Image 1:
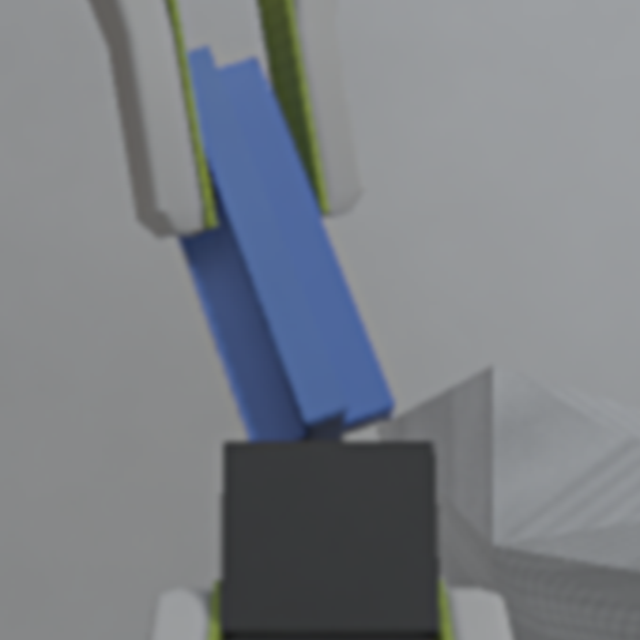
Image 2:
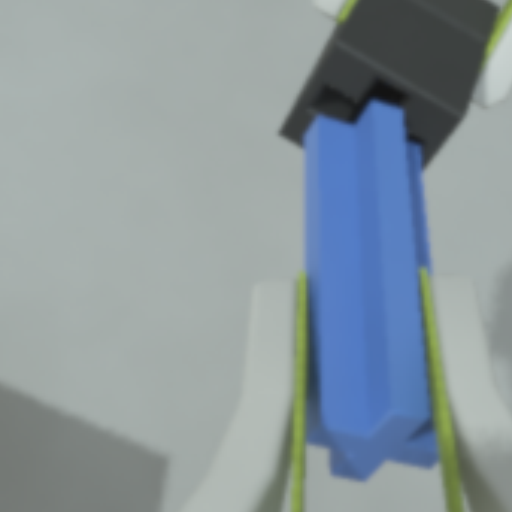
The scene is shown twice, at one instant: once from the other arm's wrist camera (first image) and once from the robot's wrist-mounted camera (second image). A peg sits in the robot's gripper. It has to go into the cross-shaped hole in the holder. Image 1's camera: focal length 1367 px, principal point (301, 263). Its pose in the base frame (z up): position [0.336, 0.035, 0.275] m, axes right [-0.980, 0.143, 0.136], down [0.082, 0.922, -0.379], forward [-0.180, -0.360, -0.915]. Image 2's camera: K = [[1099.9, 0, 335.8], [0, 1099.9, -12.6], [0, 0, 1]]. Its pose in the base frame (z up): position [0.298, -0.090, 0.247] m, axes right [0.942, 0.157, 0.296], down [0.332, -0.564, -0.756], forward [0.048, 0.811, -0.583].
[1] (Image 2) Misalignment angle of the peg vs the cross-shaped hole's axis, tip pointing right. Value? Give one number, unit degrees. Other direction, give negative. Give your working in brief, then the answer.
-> Tip at (362, 138)
30 mm back along its center line: (374, 370)
If it were straight, that would be at (279, 329)
The difference has a component of 104.0 px right
At about 10.43 px/mm, that's 104.0 / 10.43 = 10.0 mm
Its tail end leans asin(10.0 / 30) = 19° that way, so its tip points left
Answer: -19

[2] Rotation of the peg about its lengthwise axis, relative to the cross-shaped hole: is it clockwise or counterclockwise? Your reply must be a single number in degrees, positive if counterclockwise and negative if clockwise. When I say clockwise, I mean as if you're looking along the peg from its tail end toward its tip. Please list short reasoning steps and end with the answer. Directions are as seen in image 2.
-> Across its tip, its midline runs from (311, 123) to (411, 153)
Matched to the cross-shaped hole, that would run from (311, 123) to (411, 153)
So it's rolled about 0°
Answer: 0

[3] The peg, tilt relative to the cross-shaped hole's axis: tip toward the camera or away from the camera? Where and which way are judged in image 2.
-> toward

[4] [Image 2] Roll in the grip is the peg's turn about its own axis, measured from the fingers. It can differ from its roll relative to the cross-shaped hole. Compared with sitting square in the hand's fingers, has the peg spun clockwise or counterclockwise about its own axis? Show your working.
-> Across its tip, its midline runs from (311, 123) to (411, 153)
Square in the fingers, that would run from (306, 140) to (418, 137)
So it's rolled about 26° clockwise
Answer: clockwise
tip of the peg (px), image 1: (326, 437)
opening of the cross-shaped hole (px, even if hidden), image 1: (326, 463)
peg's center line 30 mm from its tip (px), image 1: (219, 152)
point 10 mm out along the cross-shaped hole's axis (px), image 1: (326, 354)
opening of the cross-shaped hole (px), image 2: (367, 127)
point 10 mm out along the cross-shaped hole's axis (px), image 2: (344, 180)
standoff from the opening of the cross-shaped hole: 2.3 mm
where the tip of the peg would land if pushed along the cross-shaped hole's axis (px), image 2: (367, 127)
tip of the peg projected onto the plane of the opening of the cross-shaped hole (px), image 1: (326, 463)
